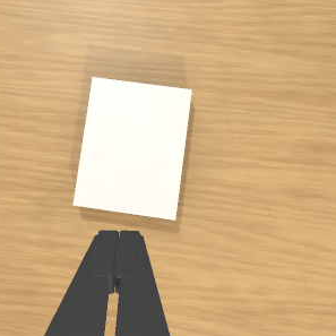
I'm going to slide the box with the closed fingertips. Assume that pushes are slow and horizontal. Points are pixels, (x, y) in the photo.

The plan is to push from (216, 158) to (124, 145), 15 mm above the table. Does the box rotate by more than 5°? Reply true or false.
false
